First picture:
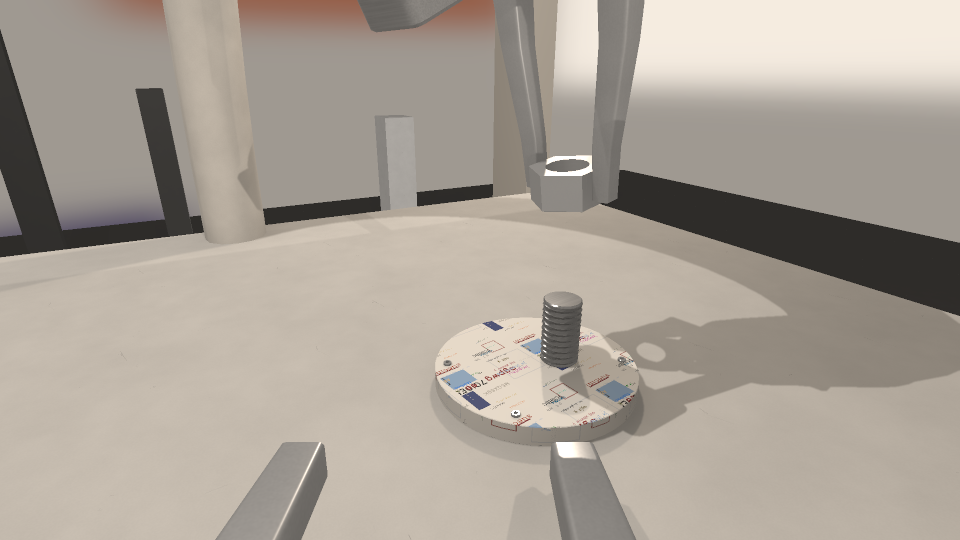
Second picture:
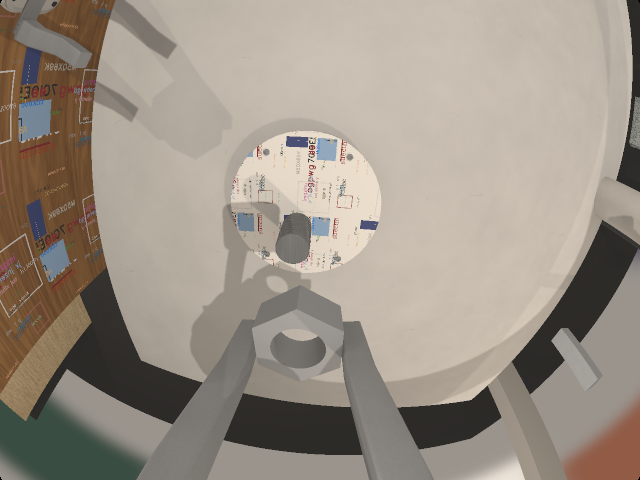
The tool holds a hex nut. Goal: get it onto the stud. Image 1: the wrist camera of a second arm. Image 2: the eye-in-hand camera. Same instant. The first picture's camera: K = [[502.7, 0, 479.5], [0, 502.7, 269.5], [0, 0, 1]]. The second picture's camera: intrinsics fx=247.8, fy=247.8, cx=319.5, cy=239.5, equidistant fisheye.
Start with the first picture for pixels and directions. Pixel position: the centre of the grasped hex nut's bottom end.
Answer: [568, 199]
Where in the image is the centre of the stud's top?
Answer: [563, 298]
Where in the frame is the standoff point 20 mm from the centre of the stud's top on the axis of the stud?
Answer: [565, 267]
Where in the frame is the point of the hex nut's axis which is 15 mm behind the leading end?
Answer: [567, 174]
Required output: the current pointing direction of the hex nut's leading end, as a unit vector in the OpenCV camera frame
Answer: [0.11, 0.88, 0.45]
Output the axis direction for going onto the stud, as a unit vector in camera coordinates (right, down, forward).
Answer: [0.00, 0.93, 0.36]
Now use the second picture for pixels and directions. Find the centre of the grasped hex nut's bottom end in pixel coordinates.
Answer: [300, 322]
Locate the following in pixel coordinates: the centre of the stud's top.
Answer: [292, 250]
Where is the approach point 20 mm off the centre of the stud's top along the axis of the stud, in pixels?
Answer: [288, 266]
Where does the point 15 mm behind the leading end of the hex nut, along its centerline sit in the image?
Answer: [298, 342]
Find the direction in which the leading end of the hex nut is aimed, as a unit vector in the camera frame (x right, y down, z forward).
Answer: [0.00, -0.31, 0.95]
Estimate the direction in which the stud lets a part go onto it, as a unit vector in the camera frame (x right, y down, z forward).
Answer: [0.00, -0.45, 0.89]
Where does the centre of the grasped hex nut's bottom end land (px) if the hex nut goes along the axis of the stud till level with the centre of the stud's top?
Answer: [306, 263]
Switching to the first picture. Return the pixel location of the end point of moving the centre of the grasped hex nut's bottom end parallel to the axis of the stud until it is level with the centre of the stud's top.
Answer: [562, 289]
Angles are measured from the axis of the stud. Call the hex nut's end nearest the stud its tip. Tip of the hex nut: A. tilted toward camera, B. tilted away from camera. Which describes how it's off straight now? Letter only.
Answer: B
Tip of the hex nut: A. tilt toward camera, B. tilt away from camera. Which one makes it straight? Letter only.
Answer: A
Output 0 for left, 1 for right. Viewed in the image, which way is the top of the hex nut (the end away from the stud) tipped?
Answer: 0
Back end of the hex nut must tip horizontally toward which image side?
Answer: Right
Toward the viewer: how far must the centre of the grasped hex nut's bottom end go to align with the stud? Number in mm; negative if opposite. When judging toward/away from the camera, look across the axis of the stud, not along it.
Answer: 14.0
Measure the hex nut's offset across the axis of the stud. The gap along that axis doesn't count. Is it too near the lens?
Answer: No
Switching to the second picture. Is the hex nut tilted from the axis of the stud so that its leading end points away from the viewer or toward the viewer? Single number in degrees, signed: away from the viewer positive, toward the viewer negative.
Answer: 9
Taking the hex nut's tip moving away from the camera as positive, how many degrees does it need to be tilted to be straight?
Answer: -9°
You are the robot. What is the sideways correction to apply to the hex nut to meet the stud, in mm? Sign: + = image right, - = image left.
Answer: -10.8 mm
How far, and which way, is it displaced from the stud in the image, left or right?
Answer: 10.8 mm right
